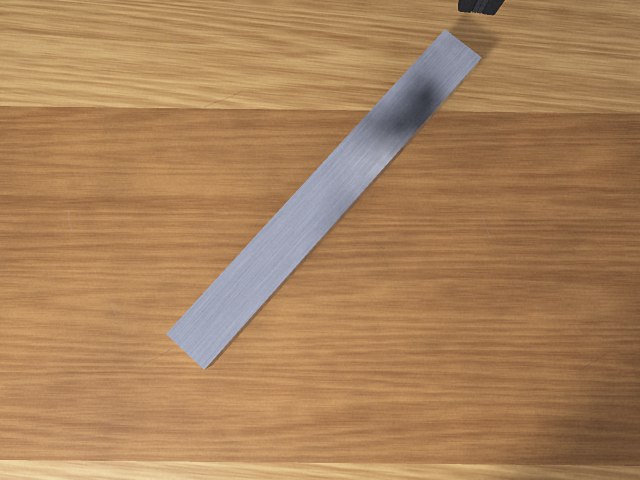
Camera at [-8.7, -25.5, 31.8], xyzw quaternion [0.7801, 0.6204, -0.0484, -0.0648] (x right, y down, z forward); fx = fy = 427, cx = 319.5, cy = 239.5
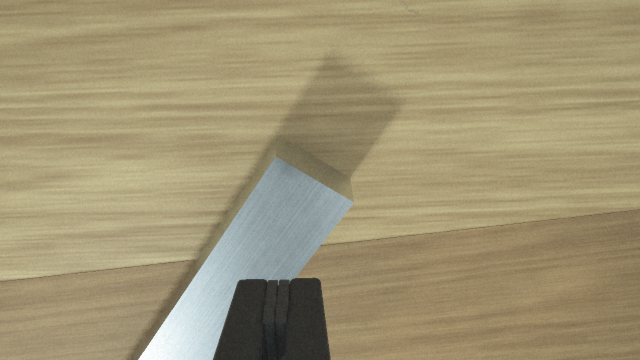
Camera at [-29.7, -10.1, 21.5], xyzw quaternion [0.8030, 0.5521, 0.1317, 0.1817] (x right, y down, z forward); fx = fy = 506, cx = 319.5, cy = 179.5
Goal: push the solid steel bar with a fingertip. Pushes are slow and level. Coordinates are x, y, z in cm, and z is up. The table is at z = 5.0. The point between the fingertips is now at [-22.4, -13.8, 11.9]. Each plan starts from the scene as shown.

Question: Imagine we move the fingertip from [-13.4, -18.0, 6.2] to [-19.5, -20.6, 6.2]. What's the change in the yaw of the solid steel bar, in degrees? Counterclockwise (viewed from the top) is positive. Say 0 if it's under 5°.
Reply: 19

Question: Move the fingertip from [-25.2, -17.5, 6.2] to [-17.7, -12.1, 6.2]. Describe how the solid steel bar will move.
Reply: It slides, and turns clockwise by about 25° (seen from above).

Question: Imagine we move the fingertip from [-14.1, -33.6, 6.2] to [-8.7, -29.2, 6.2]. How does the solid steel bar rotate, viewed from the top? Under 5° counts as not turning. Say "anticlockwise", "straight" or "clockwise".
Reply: anticlockwise

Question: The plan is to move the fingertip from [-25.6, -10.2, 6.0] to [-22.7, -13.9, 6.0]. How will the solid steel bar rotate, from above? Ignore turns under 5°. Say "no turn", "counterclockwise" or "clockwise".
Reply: no turn

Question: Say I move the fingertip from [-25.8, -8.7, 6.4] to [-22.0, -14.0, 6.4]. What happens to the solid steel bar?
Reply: It slides along with almost no turn.

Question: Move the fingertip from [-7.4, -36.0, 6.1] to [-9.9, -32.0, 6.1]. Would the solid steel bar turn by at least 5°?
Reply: No
